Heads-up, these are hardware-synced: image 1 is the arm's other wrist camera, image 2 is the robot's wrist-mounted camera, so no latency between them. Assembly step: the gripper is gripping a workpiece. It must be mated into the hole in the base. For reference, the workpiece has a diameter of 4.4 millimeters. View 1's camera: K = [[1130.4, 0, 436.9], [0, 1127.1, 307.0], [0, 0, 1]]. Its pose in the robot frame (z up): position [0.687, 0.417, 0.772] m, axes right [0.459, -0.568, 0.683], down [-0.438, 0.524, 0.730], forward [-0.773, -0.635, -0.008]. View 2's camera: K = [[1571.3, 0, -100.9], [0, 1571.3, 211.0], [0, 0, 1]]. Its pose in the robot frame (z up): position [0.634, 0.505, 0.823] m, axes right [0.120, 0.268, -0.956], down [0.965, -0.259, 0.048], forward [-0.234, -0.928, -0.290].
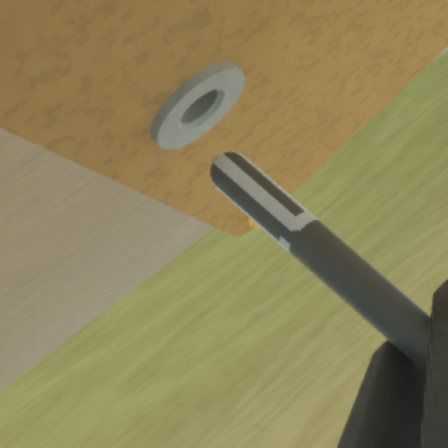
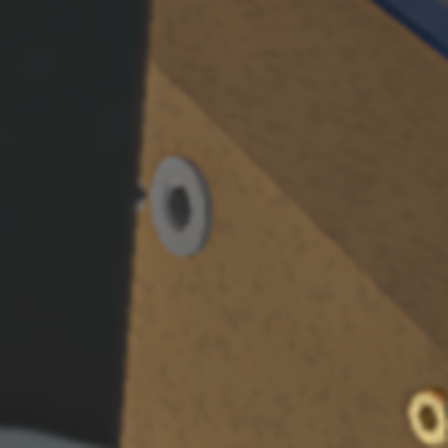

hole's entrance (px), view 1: [201, 110]
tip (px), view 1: [217, 160]
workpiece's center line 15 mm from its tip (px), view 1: [320, 250]
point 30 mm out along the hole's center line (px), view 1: [398, 322]
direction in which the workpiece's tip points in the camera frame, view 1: [-0.73, -0.63, 0.24]
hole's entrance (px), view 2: [176, 206]
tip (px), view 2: [142, 190]
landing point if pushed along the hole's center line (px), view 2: [178, 186]
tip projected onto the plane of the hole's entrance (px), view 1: [187, 127]
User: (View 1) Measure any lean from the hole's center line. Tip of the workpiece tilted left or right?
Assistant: Left
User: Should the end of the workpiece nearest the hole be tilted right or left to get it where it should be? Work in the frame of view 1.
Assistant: right
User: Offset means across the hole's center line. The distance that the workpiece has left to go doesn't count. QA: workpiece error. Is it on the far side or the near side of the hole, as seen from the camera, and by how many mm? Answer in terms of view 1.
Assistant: Far side, 0.8 mm
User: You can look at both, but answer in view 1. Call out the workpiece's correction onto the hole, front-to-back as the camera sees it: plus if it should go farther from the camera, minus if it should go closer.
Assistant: -0.8 mm
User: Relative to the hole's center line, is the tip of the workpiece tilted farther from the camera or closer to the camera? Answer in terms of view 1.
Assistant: farther
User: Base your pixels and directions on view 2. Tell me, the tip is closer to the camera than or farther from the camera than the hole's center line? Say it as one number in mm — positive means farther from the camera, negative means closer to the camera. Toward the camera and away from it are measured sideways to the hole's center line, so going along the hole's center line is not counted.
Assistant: -0.9
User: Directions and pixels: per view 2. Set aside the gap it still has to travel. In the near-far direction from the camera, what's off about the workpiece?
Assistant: It's too near the camera.
